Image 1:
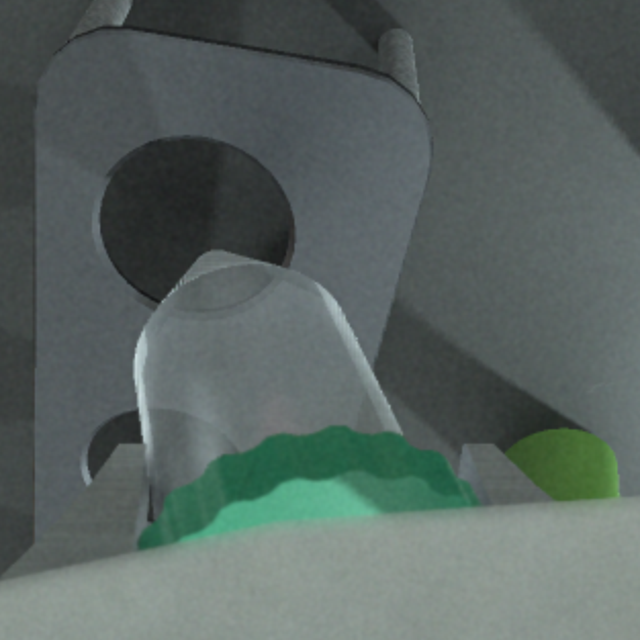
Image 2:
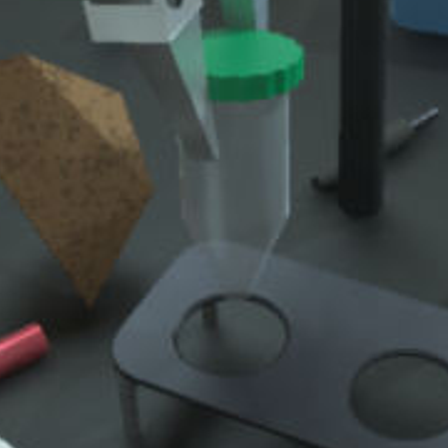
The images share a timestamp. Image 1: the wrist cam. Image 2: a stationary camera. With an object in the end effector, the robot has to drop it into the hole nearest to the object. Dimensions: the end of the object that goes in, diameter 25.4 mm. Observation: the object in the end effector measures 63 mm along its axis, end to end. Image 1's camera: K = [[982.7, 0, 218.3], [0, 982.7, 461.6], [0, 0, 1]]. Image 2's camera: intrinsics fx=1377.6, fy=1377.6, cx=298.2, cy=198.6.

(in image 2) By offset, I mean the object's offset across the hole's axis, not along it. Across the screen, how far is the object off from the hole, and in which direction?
1.9 mm to the right
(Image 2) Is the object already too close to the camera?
No
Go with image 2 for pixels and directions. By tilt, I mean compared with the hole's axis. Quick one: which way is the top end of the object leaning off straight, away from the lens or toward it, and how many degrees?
Away from the lens, 14.4°
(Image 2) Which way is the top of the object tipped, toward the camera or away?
away
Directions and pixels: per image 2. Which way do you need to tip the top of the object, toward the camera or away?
toward
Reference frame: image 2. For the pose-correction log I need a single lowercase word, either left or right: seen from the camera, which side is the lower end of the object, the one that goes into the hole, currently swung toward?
left
